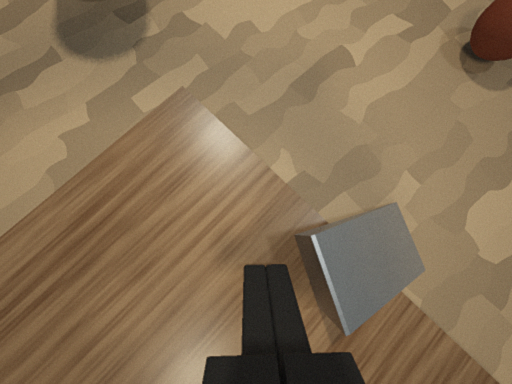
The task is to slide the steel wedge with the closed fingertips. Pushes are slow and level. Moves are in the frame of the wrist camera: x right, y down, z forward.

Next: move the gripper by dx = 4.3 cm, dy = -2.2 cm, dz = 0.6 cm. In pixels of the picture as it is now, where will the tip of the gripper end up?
(333, 235)

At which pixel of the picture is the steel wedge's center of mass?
(353, 259)

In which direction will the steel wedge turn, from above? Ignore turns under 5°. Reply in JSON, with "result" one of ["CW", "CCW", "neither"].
{"result": "CW"}

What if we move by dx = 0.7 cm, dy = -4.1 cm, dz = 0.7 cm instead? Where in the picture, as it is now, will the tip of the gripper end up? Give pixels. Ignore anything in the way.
(275, 204)

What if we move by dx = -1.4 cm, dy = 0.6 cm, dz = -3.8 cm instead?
(235, 321)
